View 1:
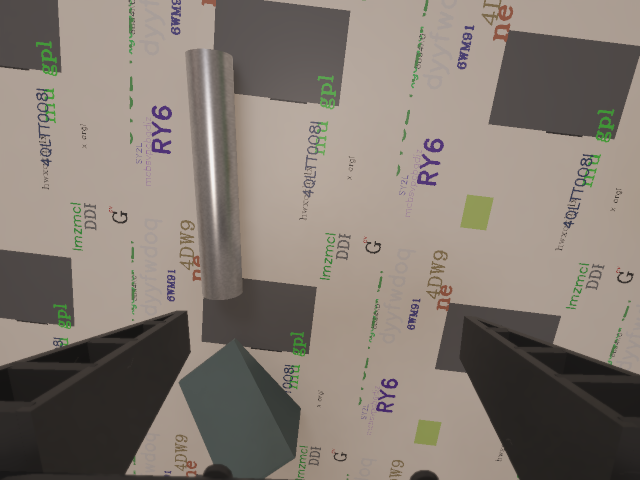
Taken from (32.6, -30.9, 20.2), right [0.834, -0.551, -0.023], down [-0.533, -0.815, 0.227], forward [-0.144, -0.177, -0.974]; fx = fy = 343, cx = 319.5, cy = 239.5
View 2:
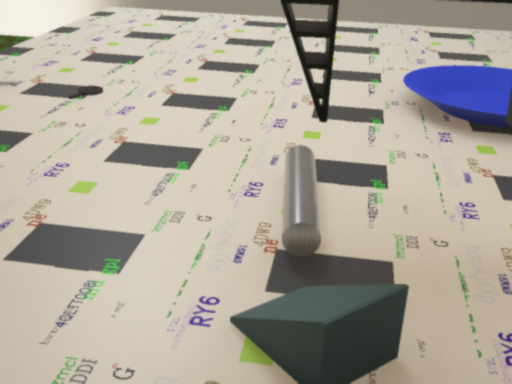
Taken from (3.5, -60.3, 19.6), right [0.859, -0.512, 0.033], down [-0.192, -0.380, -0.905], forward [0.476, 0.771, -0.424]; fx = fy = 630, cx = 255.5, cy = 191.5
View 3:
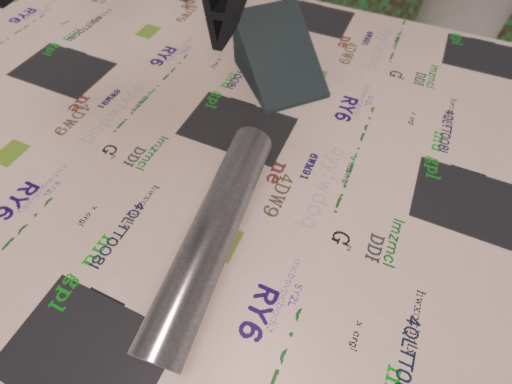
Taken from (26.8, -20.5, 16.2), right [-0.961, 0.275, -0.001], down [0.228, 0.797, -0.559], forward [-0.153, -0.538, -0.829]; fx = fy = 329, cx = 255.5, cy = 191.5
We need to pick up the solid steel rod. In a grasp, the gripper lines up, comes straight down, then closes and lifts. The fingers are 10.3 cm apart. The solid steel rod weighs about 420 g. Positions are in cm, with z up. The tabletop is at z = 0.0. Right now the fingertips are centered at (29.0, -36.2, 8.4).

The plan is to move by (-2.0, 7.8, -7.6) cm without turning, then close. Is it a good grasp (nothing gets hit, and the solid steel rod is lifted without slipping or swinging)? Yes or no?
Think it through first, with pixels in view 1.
Open fingertips: (130, 177) and (312, 180)
Their height above the table: 0.8 cm
Way in: clear.
The fingers overlap it by 1.5 cm from their tips.
Width at the pads: 2.3 cm
Once gripped, the pads press on it head-on.
Weight: about 420 g
Center of mass: (216, 183), 0.2 cm horizontally from the middle of where it's gripped
The pads can hold that.
Answer: Yes

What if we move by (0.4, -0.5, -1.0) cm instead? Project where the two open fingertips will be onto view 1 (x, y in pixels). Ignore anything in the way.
(214, 324) and (467, 329)

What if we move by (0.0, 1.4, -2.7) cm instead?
(192, 278) and (423, 282)

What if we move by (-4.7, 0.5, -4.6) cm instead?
(148, 325) and (342, 329)

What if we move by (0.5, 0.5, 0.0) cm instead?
(190, 315) and (466, 321)

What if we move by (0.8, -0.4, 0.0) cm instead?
(212, 327) and (486, 333)

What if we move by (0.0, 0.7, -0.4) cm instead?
(182, 313) and (449, 318)
